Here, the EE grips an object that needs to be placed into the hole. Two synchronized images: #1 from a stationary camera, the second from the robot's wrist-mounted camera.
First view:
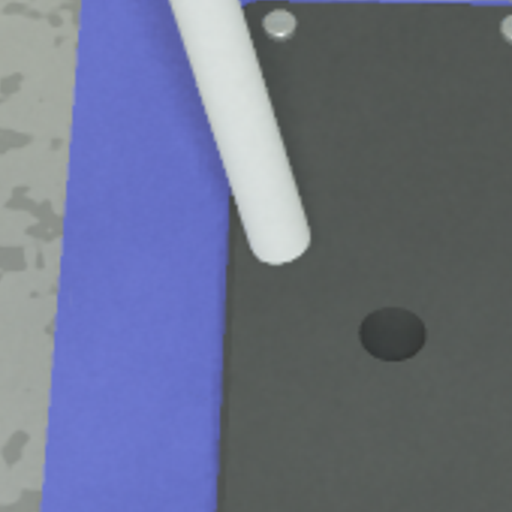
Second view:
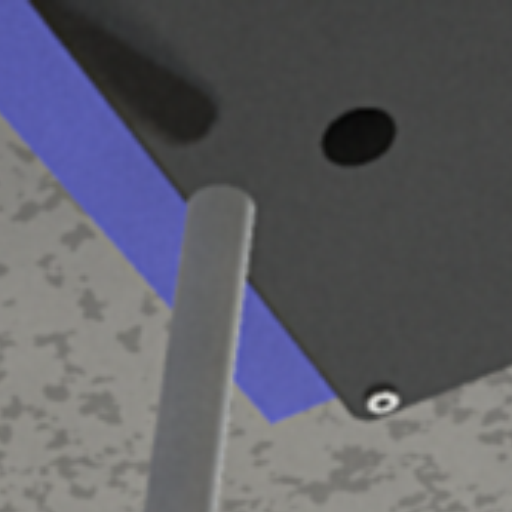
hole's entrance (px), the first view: (392, 334)
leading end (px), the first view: (280, 238)
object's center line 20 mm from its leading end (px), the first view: (246, 133)
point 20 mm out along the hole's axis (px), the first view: (396, 231)
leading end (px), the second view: (220, 209)
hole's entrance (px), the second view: (358, 137)
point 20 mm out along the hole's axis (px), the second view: (379, 275)
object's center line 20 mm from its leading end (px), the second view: (199, 364)
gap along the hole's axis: 8.4 mm
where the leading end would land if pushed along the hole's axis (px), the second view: (215, 153)
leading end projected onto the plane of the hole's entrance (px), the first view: (280, 281)
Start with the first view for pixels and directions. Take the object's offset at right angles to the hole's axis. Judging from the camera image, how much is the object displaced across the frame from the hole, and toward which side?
13.5 mm toward the left
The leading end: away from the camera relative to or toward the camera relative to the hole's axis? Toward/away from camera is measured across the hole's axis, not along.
away
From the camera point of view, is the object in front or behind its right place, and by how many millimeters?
Behind, 7.5 mm
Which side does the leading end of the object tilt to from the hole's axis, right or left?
right
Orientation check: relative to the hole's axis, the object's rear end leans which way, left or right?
left
